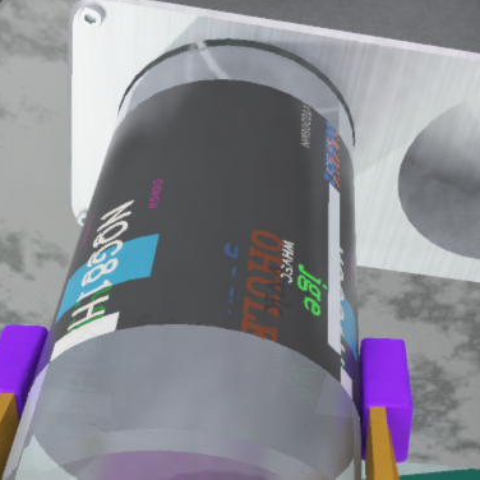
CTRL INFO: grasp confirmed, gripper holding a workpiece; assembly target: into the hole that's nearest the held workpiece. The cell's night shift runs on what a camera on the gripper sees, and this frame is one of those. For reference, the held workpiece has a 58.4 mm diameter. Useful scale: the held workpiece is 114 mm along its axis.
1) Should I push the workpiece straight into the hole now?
Yes. It's lined up and straight, so push it straight in.
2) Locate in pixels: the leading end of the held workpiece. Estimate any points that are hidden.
(236, 140)
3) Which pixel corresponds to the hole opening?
(236, 139)
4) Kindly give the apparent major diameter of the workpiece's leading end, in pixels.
218 px
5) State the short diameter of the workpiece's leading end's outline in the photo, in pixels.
168 px
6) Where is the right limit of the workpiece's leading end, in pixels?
(342, 155)
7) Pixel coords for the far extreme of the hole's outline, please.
(224, 223)
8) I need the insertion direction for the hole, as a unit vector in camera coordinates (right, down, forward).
[0.02, -0.63, 0.78]
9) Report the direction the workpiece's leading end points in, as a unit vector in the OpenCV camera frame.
[0.02, -0.63, 0.78]
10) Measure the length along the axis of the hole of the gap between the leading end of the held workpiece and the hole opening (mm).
0 mm
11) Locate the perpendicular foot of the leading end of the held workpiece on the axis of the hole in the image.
(236, 140)
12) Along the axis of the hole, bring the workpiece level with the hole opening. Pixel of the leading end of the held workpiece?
(236, 139)
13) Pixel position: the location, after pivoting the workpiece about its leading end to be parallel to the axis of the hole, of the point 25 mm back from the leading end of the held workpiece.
(226, 209)
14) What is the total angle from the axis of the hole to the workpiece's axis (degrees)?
0.0 degrees
